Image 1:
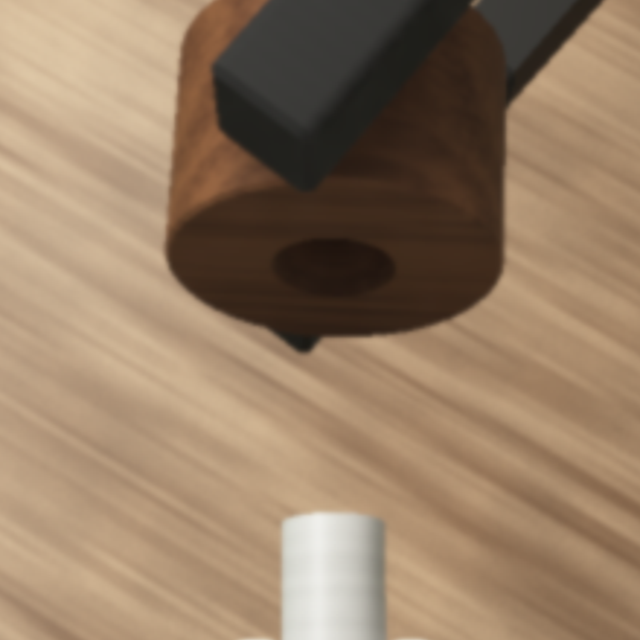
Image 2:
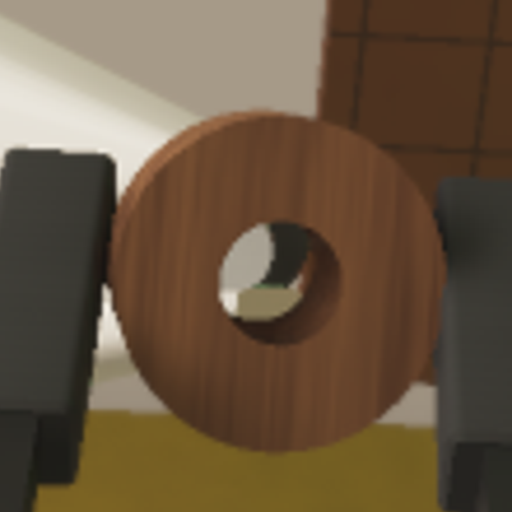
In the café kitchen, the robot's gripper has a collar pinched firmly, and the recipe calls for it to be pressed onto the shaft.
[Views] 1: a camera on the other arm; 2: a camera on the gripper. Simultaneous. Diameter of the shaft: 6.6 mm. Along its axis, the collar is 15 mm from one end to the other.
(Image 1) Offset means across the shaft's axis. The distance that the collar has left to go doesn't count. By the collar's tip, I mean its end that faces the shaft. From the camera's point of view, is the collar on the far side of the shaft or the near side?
The far side

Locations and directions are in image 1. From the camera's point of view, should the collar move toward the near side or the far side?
Toward the near side.

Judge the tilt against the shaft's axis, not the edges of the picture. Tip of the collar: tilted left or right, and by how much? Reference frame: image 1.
Left by 2°

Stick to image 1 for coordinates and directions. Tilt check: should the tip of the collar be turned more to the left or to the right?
right

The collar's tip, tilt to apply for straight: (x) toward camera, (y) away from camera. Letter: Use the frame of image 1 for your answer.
y

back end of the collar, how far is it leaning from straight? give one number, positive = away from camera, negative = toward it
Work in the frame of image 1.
+6°
